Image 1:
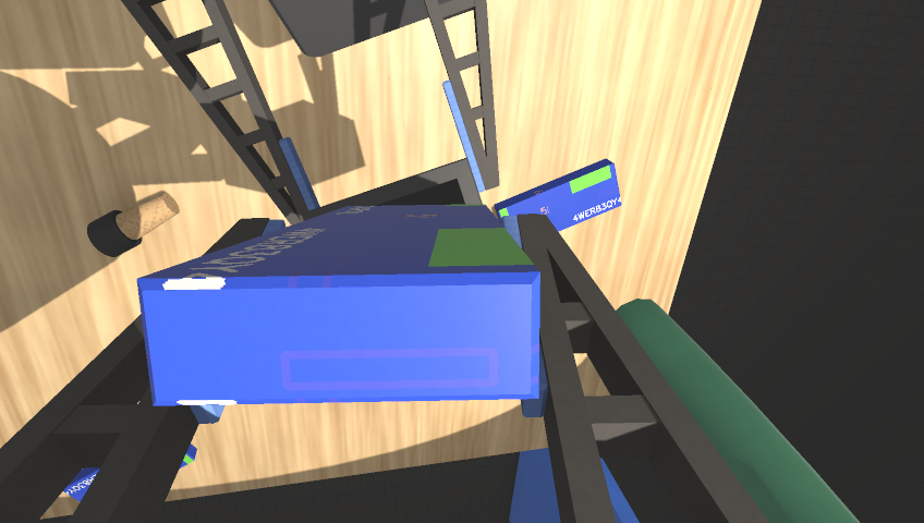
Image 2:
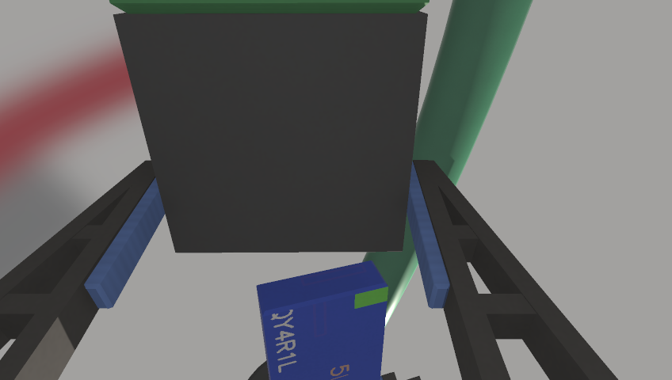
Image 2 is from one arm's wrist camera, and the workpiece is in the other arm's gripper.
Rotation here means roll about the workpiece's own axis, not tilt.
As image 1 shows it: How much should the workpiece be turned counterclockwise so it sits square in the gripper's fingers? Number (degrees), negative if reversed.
0

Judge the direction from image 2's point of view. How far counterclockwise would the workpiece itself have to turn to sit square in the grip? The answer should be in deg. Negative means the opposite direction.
0
